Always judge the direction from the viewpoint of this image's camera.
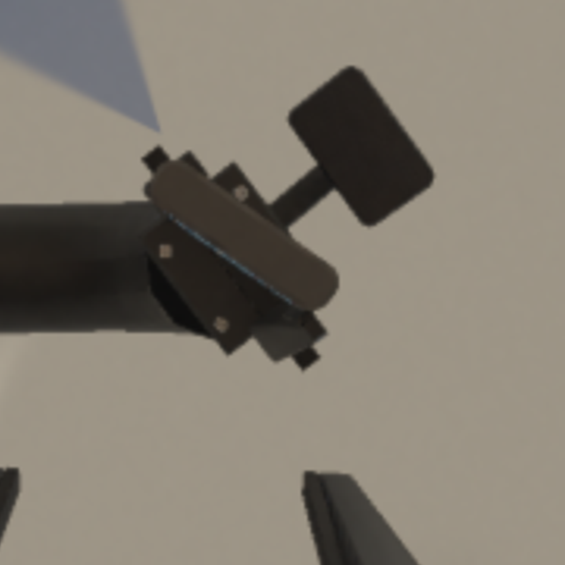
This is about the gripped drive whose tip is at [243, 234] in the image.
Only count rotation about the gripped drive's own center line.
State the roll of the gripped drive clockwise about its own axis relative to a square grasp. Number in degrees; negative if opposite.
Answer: -17
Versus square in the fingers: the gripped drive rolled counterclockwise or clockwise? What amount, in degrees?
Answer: 17° counterclockwise
